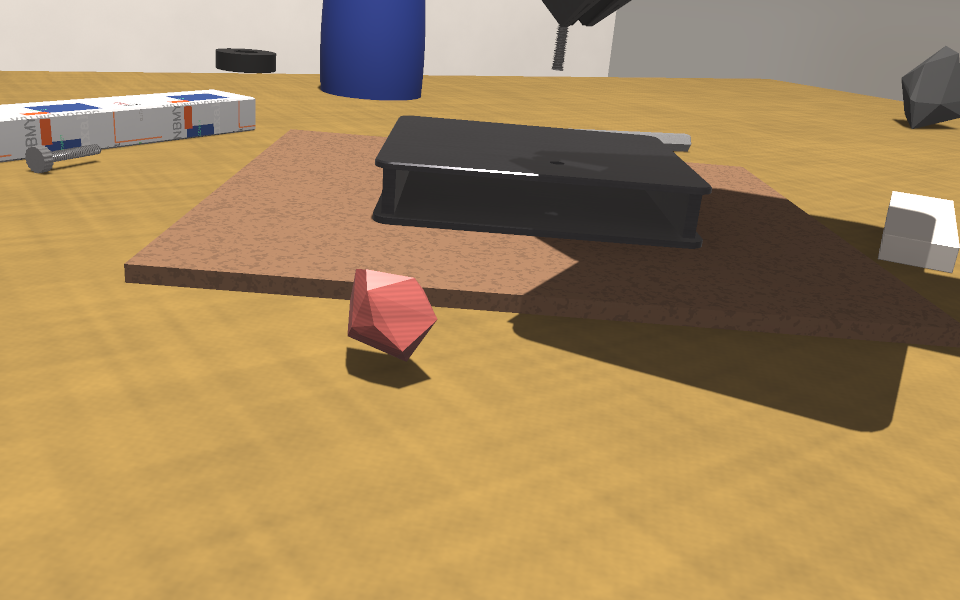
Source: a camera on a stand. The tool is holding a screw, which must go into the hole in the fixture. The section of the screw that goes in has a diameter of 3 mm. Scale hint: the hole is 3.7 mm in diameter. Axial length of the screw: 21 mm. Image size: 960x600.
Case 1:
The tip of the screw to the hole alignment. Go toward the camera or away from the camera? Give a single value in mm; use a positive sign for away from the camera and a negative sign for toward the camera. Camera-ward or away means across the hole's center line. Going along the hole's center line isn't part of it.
0.0

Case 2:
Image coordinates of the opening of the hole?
(557, 162)

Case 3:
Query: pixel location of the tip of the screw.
(557, 69)

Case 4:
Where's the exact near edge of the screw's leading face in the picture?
(557, 70)

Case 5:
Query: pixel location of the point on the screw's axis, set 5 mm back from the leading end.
(560, 48)

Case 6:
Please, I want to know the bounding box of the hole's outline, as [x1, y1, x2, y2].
[549, 161, 564, 164]

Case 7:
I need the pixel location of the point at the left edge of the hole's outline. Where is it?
(549, 162)

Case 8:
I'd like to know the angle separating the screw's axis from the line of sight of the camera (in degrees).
85

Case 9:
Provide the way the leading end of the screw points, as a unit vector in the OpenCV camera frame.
[-0.11, 0.93, 0.35]

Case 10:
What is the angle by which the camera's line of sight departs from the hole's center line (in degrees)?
79

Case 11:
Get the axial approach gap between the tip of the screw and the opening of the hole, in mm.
21.9

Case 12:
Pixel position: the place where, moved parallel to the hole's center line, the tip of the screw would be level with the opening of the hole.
(547, 161)
